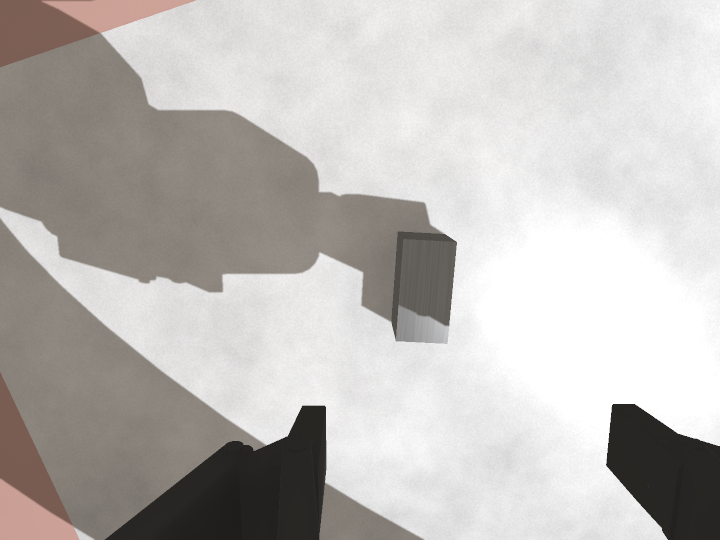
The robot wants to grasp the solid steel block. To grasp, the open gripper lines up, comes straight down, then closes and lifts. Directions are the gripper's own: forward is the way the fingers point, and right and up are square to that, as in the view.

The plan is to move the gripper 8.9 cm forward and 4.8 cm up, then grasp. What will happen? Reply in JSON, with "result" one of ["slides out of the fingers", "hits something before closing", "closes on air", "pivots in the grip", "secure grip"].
{"result": "secure grip"}

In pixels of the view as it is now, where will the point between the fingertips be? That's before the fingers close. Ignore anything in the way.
(427, 238)

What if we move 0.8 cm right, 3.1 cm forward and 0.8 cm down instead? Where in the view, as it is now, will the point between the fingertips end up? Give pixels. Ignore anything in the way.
(469, 411)

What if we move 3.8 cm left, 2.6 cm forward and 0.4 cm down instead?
(342, 410)
